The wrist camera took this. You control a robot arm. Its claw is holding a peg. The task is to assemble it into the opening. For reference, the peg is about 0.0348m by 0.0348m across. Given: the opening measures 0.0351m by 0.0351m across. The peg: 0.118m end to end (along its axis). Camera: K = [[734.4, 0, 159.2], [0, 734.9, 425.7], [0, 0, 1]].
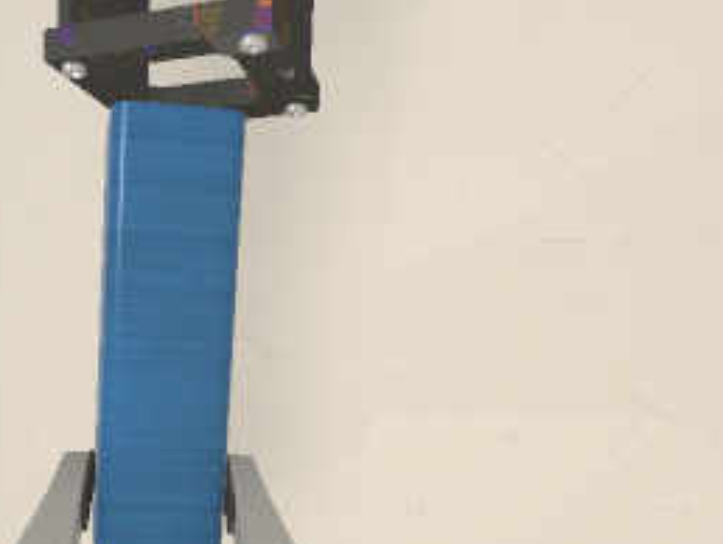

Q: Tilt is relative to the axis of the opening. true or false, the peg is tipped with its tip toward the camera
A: true
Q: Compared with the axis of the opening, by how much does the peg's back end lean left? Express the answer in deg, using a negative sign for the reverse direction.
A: +1
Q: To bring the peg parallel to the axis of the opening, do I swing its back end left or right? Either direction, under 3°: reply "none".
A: none
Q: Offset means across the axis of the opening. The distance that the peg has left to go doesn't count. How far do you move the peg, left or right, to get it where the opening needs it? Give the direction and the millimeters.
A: 3.2 mm right
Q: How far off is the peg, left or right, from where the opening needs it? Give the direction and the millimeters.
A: 3.2 mm left
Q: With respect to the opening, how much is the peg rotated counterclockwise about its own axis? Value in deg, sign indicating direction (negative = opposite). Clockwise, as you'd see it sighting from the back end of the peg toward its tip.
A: -30
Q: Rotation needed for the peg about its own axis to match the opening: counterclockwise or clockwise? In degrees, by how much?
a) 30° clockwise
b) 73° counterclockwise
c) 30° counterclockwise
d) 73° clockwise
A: c
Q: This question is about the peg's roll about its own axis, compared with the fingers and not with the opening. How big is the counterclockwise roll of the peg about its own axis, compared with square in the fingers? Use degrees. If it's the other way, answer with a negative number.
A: -7
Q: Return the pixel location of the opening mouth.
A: x=185, y=87
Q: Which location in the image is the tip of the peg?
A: x=172, y=124
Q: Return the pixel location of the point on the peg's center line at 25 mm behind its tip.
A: x=168, y=219
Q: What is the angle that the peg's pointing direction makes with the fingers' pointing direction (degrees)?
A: 68
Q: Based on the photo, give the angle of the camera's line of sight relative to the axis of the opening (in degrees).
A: 70
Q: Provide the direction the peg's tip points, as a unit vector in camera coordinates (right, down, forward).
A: [0.05, -0.99, -0.12]
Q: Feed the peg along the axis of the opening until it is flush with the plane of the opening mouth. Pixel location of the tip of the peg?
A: x=173, y=90
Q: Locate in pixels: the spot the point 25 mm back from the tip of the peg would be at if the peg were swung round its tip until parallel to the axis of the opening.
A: x=170, y=218
